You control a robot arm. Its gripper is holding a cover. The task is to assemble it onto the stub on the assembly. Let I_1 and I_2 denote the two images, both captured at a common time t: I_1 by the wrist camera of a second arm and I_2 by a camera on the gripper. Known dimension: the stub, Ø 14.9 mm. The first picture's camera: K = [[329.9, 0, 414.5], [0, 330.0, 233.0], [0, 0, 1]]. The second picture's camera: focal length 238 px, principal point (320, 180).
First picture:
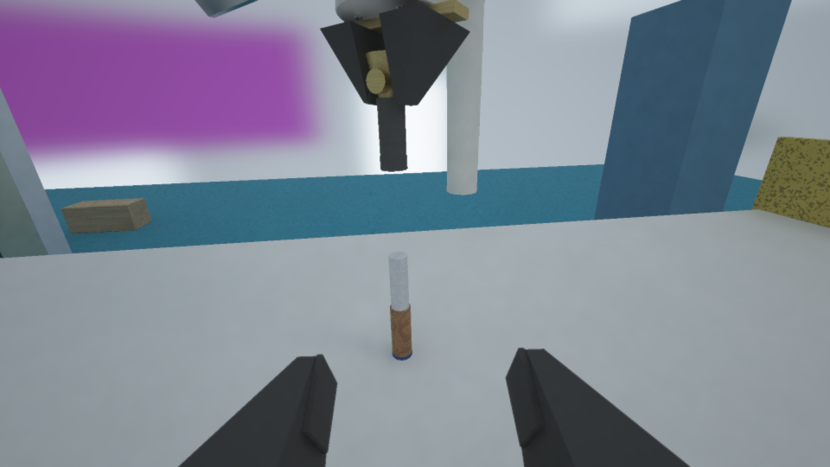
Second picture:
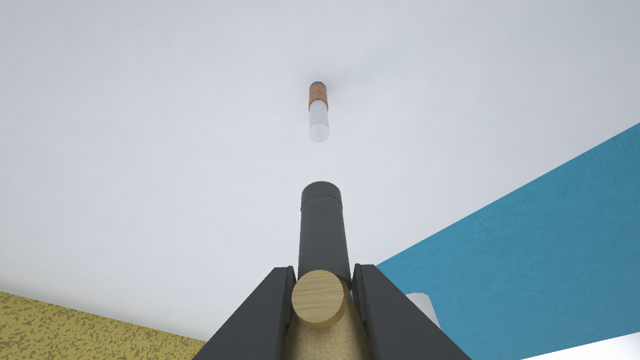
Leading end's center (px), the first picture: (394, 169)
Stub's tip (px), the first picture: (397, 255)
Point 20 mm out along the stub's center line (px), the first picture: (396, 231)
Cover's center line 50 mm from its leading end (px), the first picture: (390, 92)
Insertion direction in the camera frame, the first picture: [0.02, 0.93, 0.36]
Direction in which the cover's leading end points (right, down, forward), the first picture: [0.02, 0.93, 0.36]
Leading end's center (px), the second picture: (321, 196)
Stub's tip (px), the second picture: (319, 133)
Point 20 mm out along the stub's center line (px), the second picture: (319, 147)
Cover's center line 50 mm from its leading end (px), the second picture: (324, 298)
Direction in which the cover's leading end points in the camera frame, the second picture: [-0.02, -0.62, 0.79]
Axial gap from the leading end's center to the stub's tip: 66.6 mm
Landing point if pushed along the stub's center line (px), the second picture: (319, 133)
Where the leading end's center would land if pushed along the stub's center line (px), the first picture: (397, 255)
